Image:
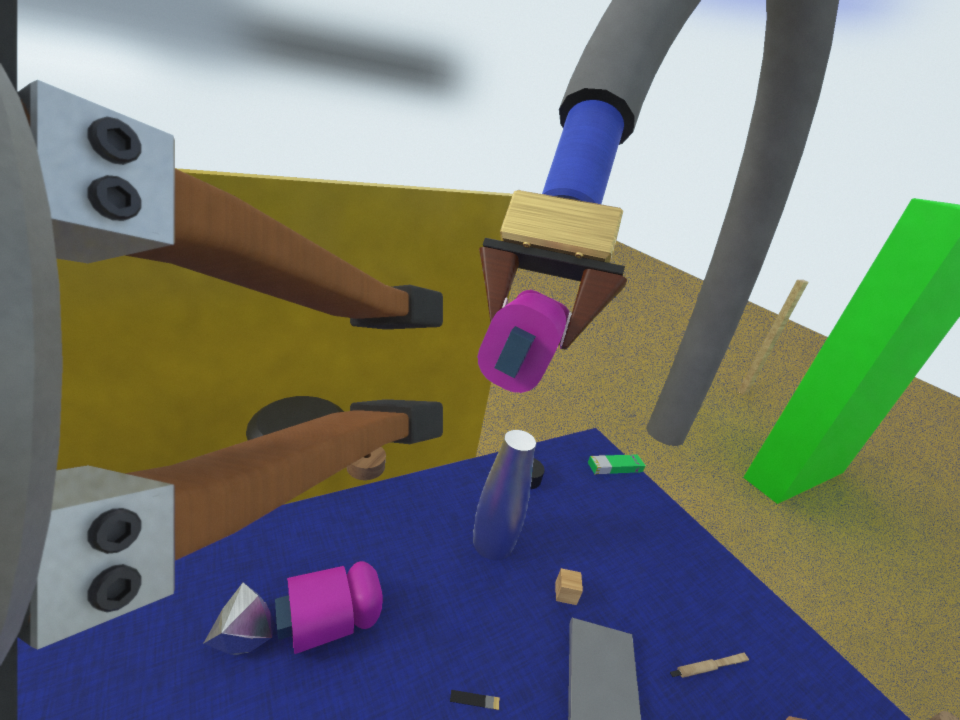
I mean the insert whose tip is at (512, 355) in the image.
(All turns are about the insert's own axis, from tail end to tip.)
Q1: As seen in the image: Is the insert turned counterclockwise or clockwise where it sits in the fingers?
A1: Clockwise
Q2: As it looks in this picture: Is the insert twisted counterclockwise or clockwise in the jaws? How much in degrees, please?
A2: 13° clockwise
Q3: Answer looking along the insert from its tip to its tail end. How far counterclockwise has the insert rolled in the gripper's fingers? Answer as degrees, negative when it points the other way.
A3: -13
